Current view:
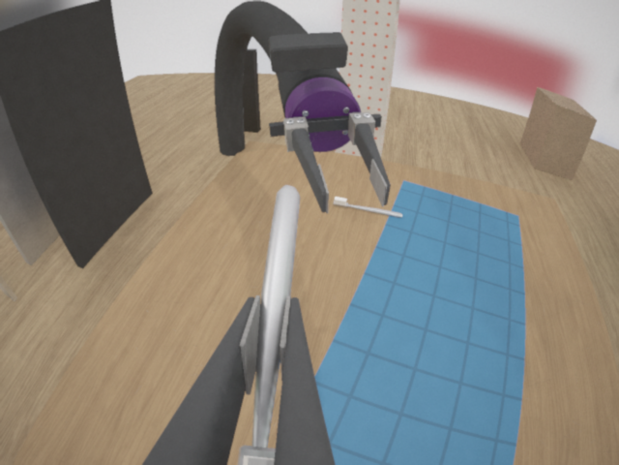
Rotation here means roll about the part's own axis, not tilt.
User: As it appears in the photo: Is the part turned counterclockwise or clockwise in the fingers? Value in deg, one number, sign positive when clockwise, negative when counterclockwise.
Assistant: 18
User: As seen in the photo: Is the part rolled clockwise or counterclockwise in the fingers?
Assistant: clockwise
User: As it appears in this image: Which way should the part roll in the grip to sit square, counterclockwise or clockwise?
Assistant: counterclockwise
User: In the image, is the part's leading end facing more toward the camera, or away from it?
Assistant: away
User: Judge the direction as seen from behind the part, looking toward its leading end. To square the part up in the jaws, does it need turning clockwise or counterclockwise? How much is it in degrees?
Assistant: 18° counterclockwise
